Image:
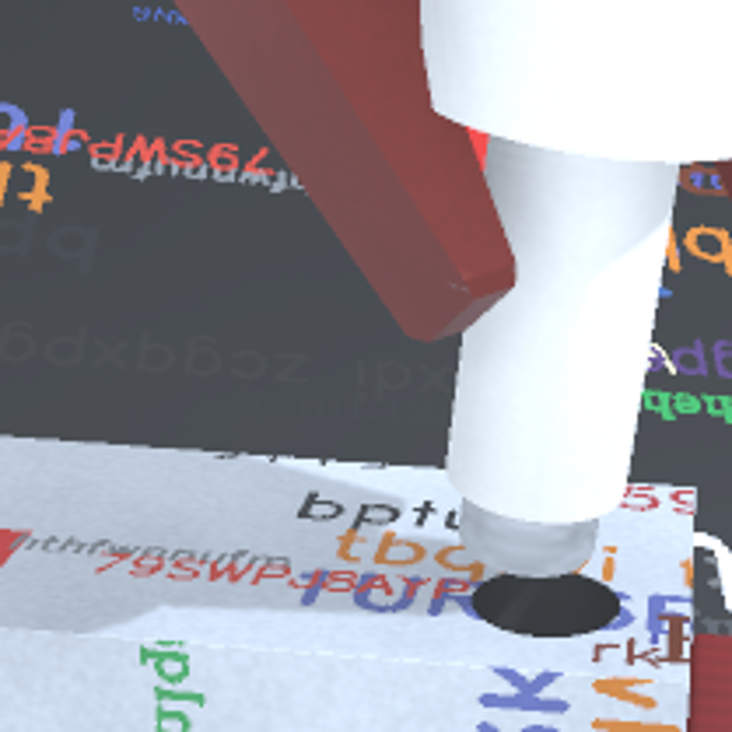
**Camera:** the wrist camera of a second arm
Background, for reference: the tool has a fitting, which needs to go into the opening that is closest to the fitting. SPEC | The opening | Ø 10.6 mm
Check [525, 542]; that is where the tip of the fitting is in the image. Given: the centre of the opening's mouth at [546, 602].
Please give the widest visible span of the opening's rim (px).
149

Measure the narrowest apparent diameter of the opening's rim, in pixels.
68

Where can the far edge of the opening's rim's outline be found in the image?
[547, 569]

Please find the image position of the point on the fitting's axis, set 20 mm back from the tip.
[563, 286]

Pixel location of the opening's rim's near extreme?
[545, 637]

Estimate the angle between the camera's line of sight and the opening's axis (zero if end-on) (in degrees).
63

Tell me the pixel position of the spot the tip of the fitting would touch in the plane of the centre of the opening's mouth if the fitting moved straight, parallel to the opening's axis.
[524, 579]

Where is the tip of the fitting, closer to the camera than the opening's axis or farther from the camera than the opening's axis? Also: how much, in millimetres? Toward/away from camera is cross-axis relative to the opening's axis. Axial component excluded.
3.4 mm farther

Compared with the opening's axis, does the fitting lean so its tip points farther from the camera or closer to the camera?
Farther

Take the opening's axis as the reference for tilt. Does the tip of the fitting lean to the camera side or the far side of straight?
It leans to the far side, by 5°.

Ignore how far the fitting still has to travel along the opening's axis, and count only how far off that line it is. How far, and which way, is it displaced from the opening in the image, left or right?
1.6 mm left

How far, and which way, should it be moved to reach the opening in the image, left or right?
1.6 mm right

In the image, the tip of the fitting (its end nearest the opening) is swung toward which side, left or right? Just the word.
left

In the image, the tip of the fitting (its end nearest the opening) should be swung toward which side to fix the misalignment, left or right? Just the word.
right

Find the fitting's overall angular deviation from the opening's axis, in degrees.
7
